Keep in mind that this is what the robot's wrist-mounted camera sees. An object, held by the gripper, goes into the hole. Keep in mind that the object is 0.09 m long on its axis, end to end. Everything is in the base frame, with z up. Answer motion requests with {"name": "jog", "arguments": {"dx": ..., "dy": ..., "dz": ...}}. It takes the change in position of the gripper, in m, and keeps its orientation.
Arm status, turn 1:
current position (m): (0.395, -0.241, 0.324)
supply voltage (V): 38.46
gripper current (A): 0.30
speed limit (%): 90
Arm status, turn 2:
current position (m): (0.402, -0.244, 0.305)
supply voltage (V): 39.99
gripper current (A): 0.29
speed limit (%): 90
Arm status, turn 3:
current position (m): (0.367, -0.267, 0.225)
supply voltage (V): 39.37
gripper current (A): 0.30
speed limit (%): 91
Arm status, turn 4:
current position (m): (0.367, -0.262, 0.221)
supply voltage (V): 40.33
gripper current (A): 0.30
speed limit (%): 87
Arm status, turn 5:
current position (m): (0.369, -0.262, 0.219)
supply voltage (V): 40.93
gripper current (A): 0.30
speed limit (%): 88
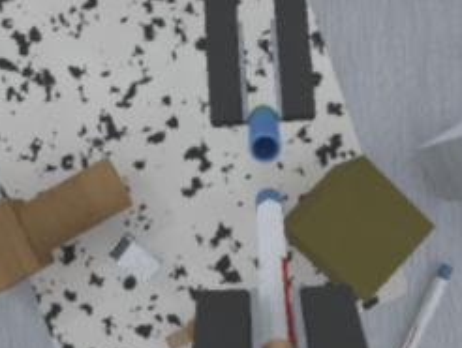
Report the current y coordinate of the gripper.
-0.262
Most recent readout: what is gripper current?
0.30 A
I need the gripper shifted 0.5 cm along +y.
{"name": "jog", "arguments": {"dx": 0.000, "dy": 0.005, "dz": 0.000}}
